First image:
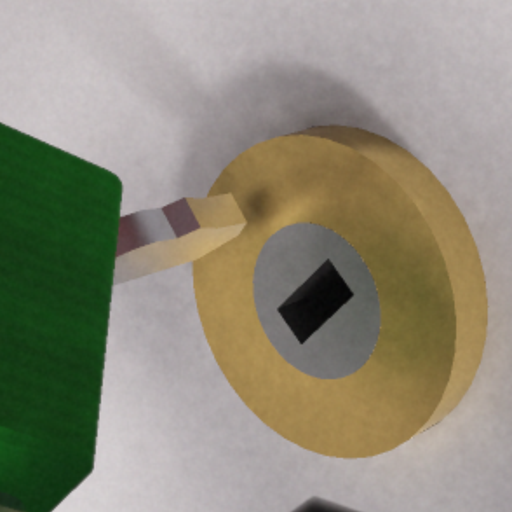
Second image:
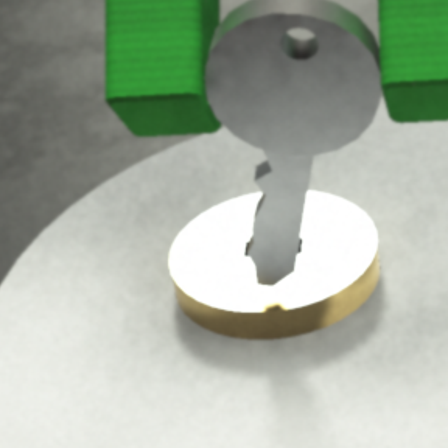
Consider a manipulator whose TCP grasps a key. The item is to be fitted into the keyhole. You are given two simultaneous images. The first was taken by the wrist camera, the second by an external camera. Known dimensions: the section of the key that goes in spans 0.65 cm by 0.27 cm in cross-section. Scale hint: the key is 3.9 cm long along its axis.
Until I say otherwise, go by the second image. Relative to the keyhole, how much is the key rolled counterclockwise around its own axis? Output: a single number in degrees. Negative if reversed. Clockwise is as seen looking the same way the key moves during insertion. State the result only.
-1.0
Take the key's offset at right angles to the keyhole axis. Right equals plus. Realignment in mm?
1.5 mm
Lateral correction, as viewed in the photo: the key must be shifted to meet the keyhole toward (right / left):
Right
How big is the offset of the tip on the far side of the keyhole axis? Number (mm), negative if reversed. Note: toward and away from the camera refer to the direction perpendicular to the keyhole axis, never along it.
-8.9
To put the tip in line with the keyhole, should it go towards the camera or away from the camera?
away
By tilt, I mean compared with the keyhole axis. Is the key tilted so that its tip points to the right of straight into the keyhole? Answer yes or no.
no
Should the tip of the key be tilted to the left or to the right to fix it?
The tip should be tilted to the right.
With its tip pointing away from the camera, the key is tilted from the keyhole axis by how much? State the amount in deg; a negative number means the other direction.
9.3
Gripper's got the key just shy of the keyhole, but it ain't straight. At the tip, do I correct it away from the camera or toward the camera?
Toward
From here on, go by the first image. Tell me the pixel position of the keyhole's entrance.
[314, 302]
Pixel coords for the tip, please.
[234, 214]
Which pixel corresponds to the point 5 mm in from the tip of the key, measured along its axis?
[180, 230]
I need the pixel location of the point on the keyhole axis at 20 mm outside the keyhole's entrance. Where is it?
[132, 379]
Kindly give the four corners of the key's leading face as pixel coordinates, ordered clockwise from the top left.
[230, 193], [247, 222], [238, 235], [222, 206]
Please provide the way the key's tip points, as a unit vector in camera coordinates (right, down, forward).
[0.80, -0.31, 0.52]
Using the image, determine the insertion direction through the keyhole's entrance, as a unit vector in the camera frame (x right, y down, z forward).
[0.62, -0.31, 0.72]
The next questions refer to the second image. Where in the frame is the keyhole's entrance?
[273, 247]
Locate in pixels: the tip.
[265, 278]
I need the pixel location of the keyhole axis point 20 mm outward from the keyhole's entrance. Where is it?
[251, 109]
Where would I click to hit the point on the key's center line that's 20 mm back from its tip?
[284, 149]
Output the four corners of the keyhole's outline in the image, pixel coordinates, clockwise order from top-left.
[245, 241], [303, 237], [302, 254], [243, 257]
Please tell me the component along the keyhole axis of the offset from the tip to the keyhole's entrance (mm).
1.9
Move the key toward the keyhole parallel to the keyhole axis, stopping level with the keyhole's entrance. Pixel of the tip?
[267, 291]
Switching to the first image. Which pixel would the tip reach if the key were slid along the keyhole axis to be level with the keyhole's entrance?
[250, 209]
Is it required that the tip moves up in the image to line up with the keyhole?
no
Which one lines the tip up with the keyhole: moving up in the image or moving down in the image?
down
